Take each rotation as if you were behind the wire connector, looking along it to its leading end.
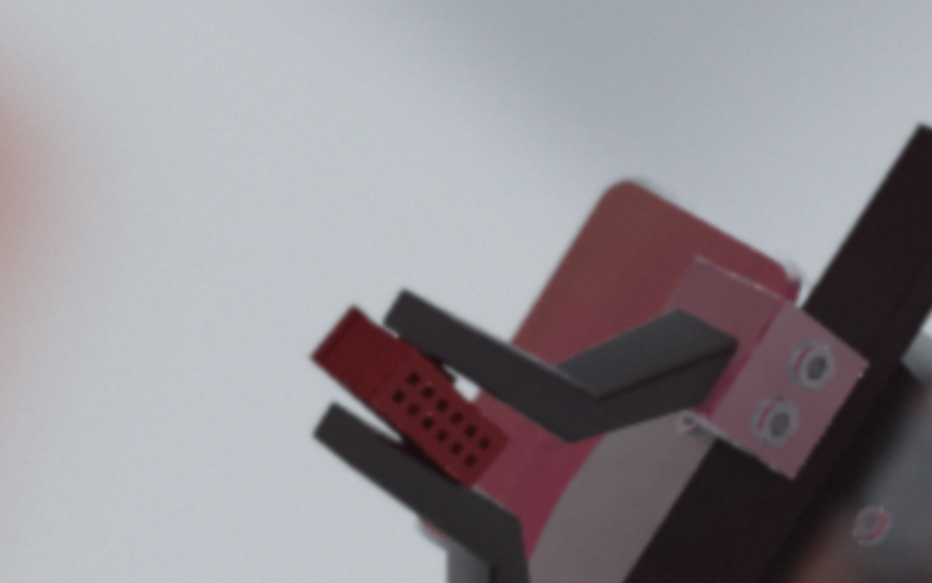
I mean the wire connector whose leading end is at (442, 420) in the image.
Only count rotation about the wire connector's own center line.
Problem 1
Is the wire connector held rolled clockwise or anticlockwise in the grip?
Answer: Anticlockwise

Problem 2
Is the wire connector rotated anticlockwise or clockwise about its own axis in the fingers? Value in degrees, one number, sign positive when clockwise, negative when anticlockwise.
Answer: -9
